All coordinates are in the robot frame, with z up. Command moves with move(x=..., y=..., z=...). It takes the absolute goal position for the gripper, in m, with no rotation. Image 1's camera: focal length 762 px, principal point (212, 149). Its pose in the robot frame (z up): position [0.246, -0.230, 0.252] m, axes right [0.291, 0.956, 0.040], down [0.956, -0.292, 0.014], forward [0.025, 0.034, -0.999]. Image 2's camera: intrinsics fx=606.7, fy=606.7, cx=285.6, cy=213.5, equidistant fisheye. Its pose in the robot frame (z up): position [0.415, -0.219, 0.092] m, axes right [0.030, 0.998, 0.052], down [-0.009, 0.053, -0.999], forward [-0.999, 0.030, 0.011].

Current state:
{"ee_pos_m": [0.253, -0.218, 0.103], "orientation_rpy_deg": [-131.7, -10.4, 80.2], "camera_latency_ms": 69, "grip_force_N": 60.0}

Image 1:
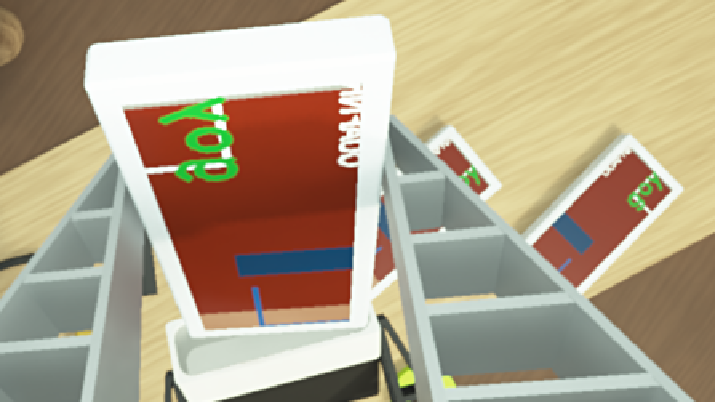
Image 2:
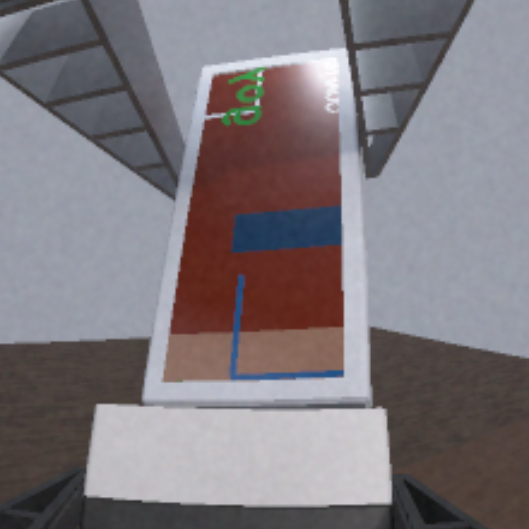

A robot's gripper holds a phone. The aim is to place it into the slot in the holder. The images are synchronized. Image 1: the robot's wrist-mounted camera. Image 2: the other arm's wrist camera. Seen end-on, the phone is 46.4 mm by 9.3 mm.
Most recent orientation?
[-131.7, -10.4, 80.2]
